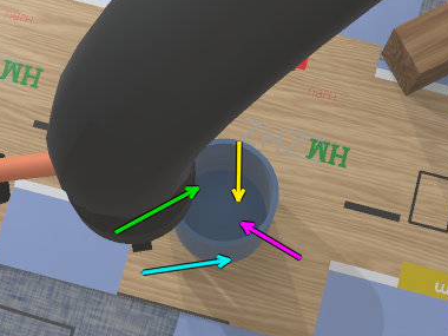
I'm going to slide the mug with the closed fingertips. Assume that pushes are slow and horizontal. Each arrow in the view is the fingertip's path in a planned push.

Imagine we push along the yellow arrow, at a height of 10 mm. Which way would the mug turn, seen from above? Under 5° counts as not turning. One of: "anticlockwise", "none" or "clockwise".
clockwise
